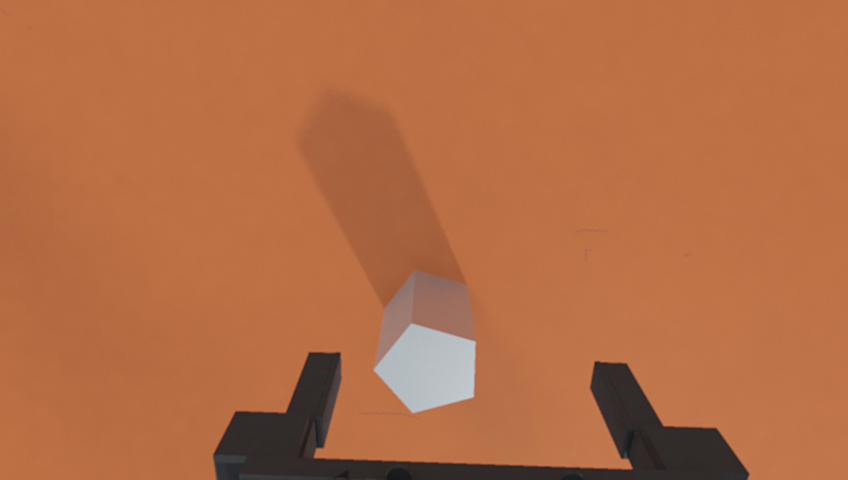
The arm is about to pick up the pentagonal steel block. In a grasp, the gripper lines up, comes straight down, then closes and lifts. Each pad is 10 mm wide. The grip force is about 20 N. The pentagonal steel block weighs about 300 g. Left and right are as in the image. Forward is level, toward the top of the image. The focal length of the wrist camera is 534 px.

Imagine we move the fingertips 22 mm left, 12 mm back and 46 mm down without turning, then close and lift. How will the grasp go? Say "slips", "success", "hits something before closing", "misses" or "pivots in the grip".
success
